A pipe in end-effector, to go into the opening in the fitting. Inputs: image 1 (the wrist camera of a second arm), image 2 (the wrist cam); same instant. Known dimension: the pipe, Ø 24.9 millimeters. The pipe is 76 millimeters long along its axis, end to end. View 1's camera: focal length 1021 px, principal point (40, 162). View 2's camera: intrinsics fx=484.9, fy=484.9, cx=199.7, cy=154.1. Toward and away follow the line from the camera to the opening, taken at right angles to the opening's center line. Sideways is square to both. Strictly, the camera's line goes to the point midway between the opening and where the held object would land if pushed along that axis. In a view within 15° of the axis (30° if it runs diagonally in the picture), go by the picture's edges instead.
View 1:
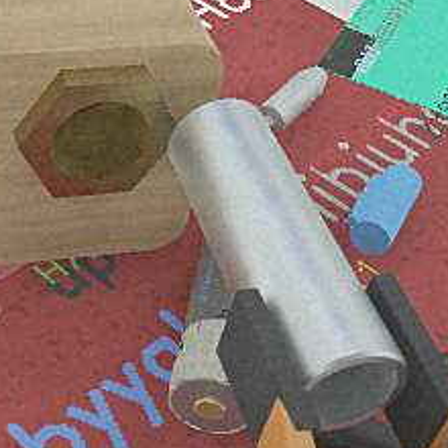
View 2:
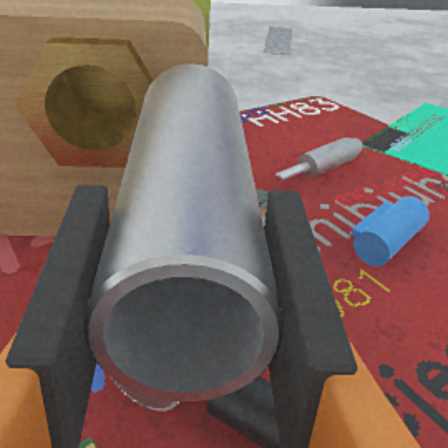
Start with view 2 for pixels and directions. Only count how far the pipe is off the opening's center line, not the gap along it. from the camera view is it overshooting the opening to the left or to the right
to the right

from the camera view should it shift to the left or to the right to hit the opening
to the left
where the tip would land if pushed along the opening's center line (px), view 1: (208, 123)
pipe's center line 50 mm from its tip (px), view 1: (295, 291)
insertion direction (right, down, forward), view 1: [-0.21, -0.66, 0.72]
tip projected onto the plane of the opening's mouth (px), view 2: (191, 102)
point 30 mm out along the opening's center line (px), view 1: (134, 227)

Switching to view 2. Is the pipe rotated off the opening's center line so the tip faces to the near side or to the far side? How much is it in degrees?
0°

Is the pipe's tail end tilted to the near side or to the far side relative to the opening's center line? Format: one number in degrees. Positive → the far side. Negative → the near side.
0
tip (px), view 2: (190, 109)
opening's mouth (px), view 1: (100, 141)
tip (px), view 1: (216, 138)
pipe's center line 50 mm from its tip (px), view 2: (187, 217)

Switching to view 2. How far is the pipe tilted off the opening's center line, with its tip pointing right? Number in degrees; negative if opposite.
0

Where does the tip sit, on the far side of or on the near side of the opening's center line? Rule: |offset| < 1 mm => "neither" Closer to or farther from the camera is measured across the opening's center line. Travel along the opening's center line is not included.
near side

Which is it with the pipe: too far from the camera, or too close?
Too close to the camera, 10.5 mm.
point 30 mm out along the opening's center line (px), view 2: (64, 159)
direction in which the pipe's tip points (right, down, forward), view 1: [-0.21, -0.66, 0.72]
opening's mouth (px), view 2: (90, 109)
